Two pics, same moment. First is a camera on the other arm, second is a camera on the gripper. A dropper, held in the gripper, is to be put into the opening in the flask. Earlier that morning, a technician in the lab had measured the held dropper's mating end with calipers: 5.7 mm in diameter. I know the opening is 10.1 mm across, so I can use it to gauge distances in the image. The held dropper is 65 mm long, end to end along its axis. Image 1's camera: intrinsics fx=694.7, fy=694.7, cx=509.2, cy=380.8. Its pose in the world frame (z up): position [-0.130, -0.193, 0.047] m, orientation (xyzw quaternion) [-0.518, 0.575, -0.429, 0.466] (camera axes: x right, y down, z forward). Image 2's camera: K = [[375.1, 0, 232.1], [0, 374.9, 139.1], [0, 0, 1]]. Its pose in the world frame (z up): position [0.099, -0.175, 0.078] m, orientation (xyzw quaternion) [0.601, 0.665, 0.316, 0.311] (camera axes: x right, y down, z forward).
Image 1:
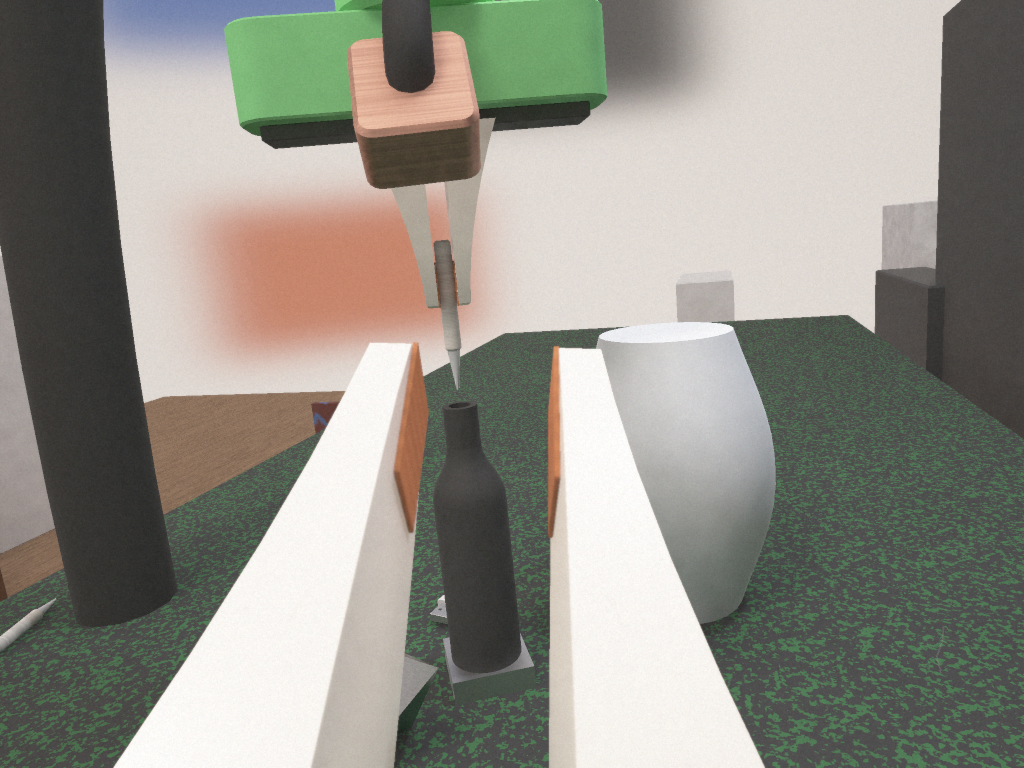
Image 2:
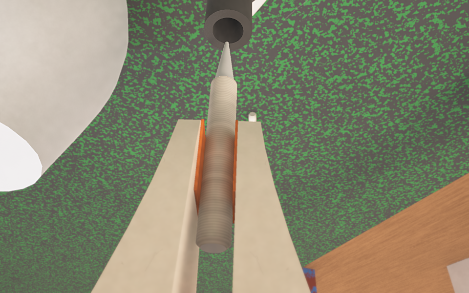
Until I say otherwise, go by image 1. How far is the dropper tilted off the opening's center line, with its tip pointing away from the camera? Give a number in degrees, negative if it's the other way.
0.0
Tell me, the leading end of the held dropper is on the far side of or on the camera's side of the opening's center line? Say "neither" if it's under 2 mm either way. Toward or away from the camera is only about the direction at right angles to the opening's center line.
neither
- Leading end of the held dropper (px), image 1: [457, 389]
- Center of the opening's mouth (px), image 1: [459, 405]
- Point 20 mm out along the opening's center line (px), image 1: [454, 361]
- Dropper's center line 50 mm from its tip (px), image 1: [445, 276]
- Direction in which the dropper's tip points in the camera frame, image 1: [0.09, 0.98, 0.20]
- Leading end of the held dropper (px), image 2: [226, 43]
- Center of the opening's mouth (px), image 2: [227, 31]
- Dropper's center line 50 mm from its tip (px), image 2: [217, 183]
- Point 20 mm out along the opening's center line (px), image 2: [225, 73]
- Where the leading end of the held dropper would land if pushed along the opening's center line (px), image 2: [227, 28]
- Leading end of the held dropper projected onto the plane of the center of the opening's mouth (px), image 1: [459, 405]
